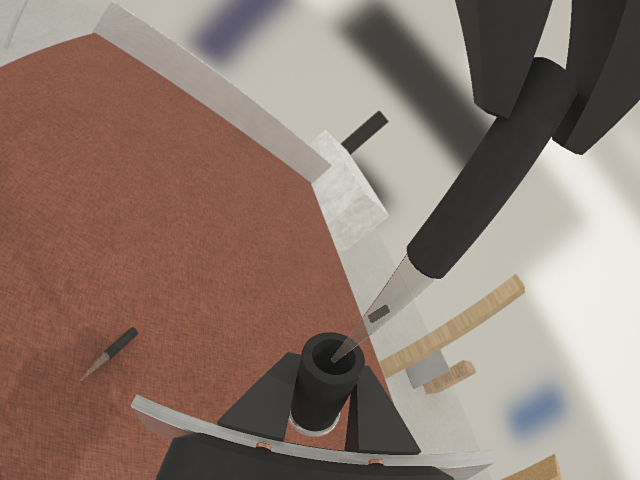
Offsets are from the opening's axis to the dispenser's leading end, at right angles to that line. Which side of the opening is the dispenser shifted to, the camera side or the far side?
The camera side, 2.0 mm.
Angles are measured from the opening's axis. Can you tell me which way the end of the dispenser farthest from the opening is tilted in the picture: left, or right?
Right
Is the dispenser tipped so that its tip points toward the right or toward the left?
Its tip points toward the left.
